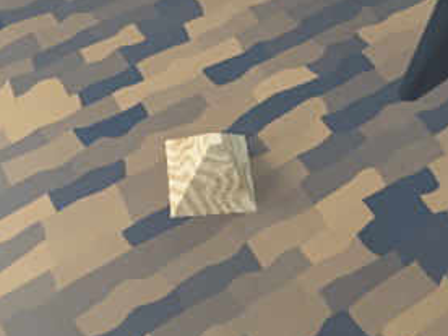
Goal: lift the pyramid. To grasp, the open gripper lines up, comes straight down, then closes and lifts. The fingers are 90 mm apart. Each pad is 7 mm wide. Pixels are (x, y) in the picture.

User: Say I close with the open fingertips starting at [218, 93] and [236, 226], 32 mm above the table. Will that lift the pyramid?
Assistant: Yes.
